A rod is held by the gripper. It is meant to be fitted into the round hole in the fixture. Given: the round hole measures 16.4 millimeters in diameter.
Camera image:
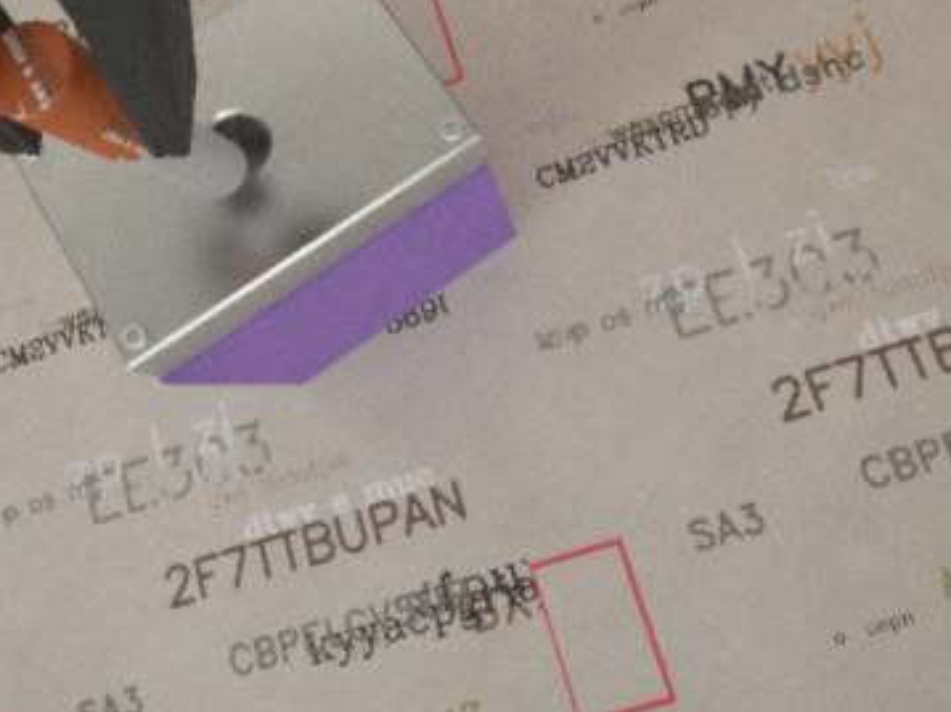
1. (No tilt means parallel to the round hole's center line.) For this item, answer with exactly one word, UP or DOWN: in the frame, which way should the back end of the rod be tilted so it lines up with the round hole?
UP
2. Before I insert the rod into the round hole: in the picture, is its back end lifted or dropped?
Dropped
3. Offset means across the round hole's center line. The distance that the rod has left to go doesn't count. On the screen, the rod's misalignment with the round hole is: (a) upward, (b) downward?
(b) downward
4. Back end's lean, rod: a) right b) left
b
